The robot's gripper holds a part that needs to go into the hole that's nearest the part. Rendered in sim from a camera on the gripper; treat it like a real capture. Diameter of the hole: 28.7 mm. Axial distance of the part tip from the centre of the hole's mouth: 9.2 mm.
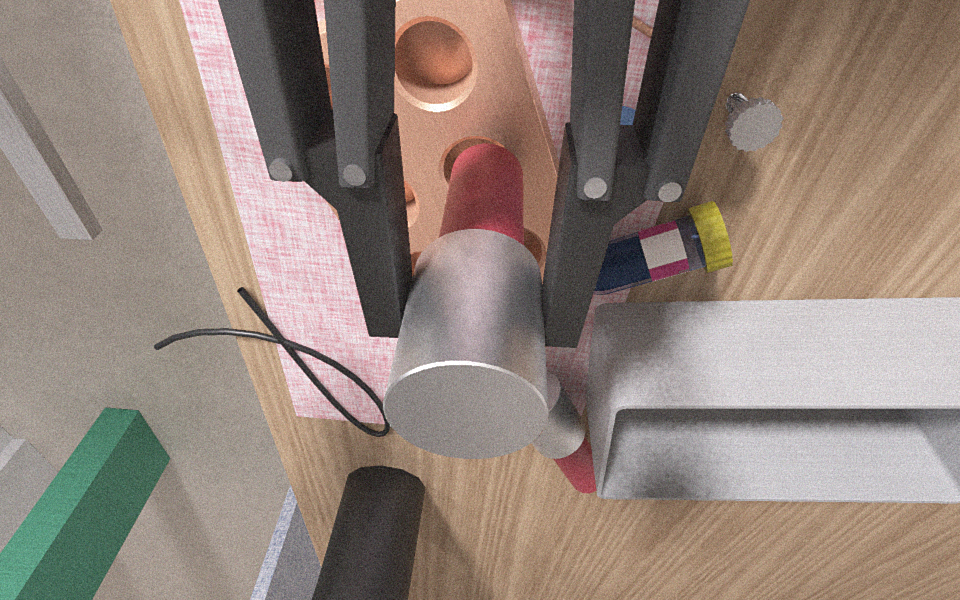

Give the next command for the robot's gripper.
Move the part 4 mm to the left and 4 mm further from the camera. Then guide it straight in.
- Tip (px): (487, 177)
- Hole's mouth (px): (477, 173)
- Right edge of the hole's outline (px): (511, 177)
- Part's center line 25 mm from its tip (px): (484, 212)
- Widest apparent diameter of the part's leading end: 72 px
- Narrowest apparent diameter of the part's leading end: 64 px
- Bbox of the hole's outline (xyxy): [442, 140, 511, 203]
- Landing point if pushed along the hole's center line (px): (488, 166)
